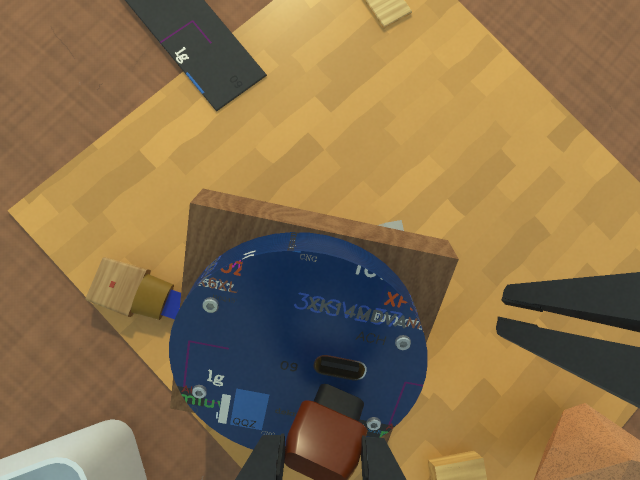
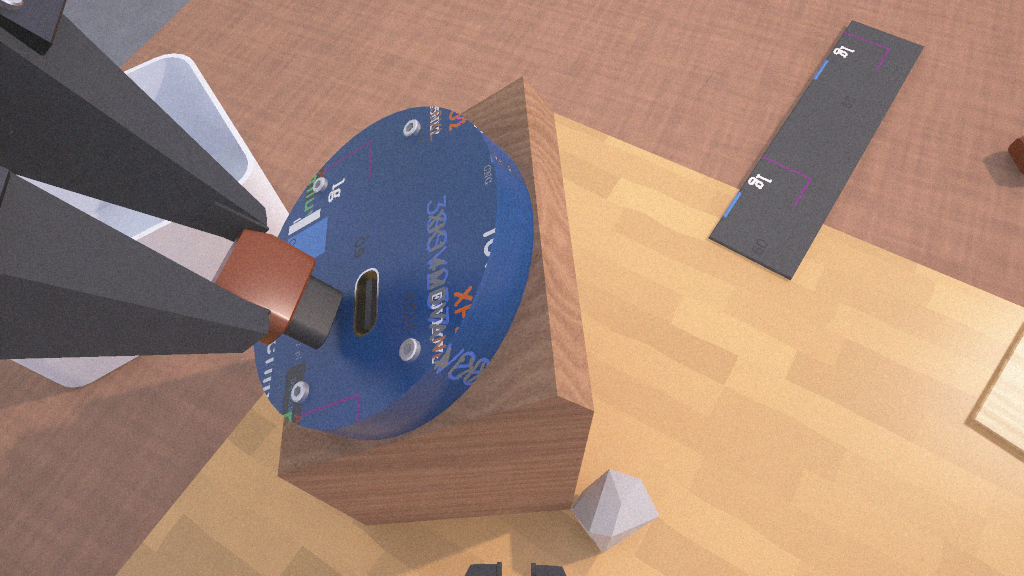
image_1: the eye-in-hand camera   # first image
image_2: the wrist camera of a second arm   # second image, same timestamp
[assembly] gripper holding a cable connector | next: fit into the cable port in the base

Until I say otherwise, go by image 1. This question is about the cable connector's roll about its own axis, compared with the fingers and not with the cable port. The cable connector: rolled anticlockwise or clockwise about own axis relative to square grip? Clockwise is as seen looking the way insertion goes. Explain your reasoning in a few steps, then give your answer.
Across its tip, its midline runs from (319, 386) to (363, 405)
Square in the fingers, that would run from (319, 389) to (364, 402)
So it's rolled about 12° clockwise
So: Clockwise
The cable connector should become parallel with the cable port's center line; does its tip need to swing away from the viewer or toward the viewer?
Away
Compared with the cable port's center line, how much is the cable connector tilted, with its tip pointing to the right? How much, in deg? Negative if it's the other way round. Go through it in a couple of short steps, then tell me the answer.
Tip at (341, 395)
20 mm back along its center line: (323, 446)
If it were straight, that would be at (342, 442)
The difference has a component of 19.7 px to the left
At about 3.15 px/mm, that's 19.7 / 3.15 = 6.3 mm
Its rear end leans asin(6.3 / 20) = 18° that way, so its tip points to the right
So: 18
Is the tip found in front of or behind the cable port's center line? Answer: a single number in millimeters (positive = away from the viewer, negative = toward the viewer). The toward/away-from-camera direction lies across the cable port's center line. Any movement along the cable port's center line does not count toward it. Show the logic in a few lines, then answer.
Image 1: tip at (341, 395), cable port at (340, 367)
Image 2: tip at (330, 320), cable port at (365, 301)
Let g be the gap along the axis, d the offset away from image 1's camera, and s the offset to the right in image 1
s ≈ 0.3 mm
In image 1 it looks 9.6 mm out along the axis: 0.65 g + 0.76 d = 9.6
In image 2 it looks 7.9 mm across the axis (down is positive): 0.75 d + 0.66 s = 7.9
Solving: g = 2.8 mm, d = 10.3 mm
So: 10.3
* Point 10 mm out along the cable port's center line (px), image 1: (340, 388)
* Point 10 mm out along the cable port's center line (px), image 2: (334, 287)
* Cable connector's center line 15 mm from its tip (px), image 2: (275, 292)
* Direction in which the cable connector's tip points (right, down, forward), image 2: [0.76, 0.48, 0.44]
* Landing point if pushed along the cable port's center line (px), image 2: (338, 323)
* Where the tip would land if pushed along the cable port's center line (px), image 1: (341, 390)
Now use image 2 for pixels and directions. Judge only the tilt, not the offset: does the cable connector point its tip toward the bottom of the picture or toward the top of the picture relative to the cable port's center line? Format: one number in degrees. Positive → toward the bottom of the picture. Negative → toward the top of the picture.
5
